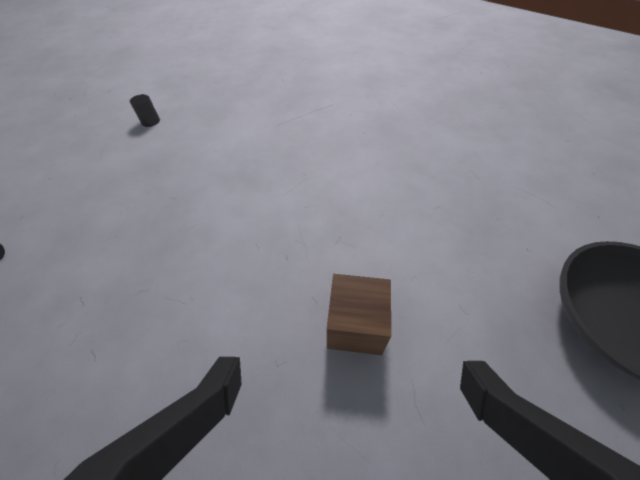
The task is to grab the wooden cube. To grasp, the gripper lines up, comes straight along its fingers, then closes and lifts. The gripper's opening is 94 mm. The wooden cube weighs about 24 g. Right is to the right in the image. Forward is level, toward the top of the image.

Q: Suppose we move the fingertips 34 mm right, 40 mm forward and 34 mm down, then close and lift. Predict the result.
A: It's held firmly, and lifts cleanly.

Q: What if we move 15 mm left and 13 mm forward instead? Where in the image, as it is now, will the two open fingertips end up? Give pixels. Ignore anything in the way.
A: [213, 340] and [420, 343]

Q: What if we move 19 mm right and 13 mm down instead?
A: [288, 377] and [493, 381]

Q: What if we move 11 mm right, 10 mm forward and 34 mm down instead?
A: [277, 367] and [454, 370]

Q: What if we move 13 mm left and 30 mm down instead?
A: [228, 385] and [414, 388]

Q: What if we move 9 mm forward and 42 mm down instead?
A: [260, 371] and [429, 374]
